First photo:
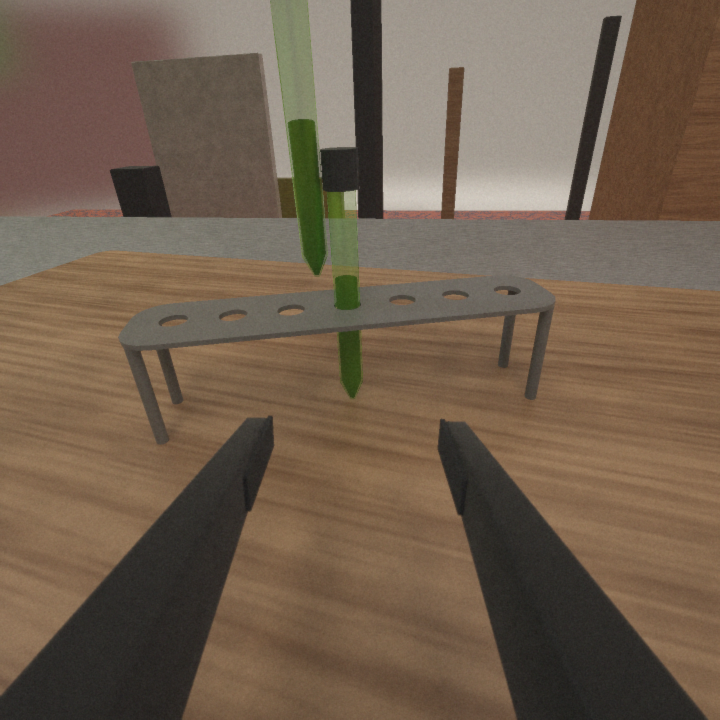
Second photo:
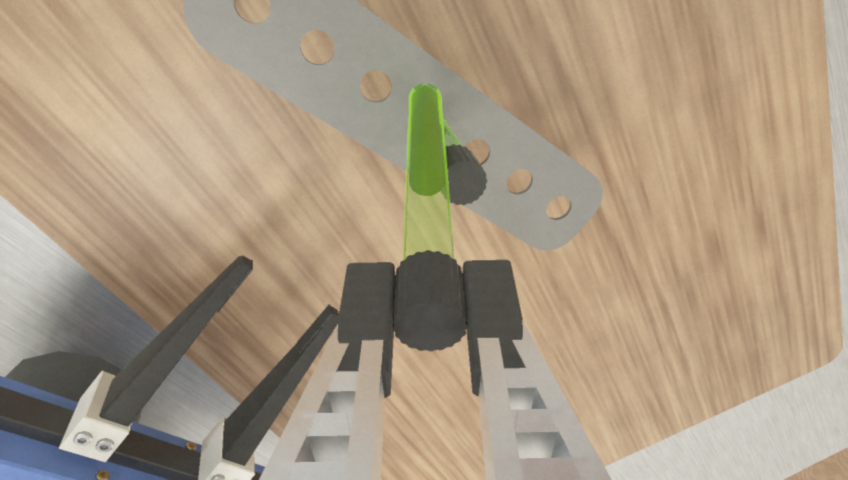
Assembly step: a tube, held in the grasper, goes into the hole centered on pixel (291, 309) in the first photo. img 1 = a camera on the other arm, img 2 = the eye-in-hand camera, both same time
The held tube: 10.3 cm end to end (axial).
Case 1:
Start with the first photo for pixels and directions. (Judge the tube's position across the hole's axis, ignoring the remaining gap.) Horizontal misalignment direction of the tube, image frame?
right
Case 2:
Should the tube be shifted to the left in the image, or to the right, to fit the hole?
It should be shifted to the left.
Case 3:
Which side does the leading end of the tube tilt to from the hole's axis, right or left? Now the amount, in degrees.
1 deg right
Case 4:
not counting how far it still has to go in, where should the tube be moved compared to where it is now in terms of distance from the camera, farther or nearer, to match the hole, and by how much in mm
nearer, 10.2 mm
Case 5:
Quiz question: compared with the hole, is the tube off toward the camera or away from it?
Away from it
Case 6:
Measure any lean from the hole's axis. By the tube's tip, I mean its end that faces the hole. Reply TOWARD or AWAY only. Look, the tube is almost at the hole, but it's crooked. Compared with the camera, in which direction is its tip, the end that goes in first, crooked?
AWAY
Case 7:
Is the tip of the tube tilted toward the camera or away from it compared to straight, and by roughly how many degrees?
Away from the camera, 13°
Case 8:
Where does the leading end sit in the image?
[317, 275]
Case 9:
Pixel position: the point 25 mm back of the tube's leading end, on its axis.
[311, 217]
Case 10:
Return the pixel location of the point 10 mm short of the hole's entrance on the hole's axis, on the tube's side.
[288, 286]
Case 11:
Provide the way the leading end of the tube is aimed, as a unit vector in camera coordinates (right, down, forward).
[0.02, 0.73, 0.68]
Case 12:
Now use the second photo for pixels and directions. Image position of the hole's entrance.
[376, 86]
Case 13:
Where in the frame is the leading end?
[424, 87]
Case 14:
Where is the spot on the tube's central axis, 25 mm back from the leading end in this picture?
[425, 121]
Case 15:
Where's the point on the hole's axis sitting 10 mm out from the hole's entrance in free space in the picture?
[378, 93]
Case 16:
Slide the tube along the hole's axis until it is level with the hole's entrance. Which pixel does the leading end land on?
[420, 80]
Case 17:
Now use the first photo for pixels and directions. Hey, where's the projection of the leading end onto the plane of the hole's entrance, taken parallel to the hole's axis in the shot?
[319, 298]
